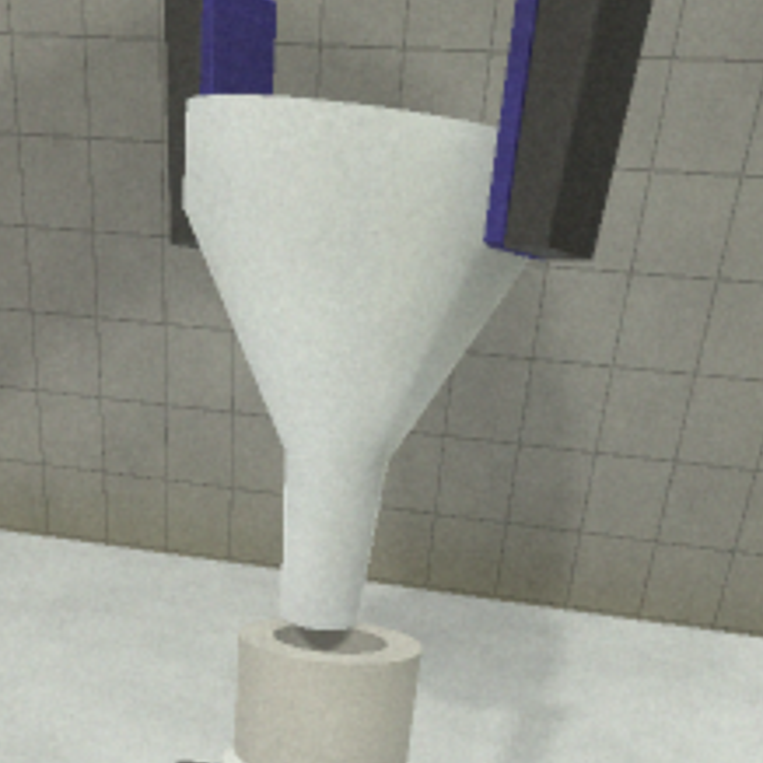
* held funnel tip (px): [319, 617]
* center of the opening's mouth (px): [330, 638]
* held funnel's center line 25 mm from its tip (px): [338, 435]
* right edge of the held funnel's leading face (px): [357, 622]
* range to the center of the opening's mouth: 14.6 cm

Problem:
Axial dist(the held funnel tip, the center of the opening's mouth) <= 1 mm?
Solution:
yes
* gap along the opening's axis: 1 mm
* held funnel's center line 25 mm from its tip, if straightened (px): [334, 433]
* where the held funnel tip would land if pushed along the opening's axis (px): [318, 622]

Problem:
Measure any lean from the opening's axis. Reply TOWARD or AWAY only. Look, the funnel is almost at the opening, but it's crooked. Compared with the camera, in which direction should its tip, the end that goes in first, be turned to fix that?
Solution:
TOWARD

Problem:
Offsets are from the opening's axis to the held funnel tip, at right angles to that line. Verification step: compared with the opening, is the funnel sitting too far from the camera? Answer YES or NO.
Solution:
YES

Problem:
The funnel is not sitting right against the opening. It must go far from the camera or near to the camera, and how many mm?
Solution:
Near to the camera, by 10 mm.

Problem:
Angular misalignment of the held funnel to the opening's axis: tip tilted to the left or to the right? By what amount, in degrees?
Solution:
1° left
